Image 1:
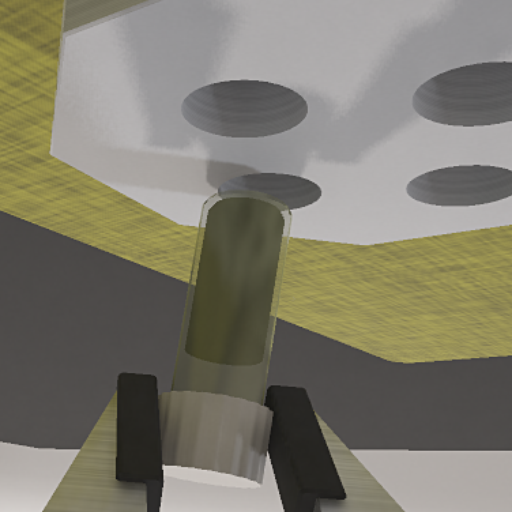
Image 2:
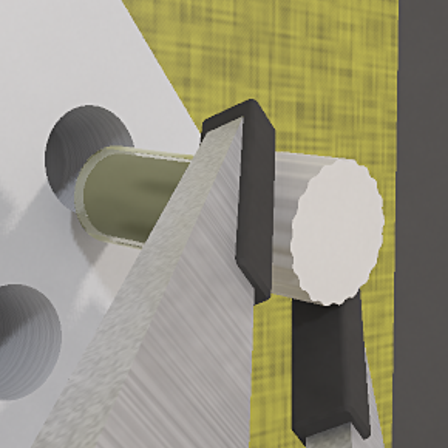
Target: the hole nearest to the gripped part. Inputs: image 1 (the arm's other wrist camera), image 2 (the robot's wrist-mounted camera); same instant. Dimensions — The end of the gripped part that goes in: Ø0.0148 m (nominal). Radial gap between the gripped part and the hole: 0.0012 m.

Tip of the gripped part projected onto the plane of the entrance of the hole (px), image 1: x=249, y=184
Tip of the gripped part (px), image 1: x=247, y=207
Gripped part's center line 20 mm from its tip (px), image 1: x=228, y=324
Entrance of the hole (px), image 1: x=269, y=193
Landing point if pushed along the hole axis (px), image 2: x=94, y=193
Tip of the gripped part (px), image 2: x=109, y=193
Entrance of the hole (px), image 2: x=92, y=160
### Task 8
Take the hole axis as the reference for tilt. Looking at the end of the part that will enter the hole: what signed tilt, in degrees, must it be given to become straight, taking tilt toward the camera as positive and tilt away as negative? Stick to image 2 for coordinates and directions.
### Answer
-2°
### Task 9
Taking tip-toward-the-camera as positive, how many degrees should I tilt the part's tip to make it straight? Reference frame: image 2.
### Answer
-2 degrees
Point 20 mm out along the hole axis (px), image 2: x=176, y=160
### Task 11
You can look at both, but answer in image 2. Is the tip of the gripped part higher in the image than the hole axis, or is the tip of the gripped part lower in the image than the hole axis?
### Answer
Lower
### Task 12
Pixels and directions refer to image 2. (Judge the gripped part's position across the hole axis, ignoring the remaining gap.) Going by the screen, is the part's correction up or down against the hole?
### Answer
The correction is up on the screen.
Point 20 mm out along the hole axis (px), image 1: x=260, y=310
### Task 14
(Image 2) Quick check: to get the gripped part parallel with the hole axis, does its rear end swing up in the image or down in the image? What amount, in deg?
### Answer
5° up
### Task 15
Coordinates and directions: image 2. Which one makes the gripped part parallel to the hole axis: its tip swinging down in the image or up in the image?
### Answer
Down
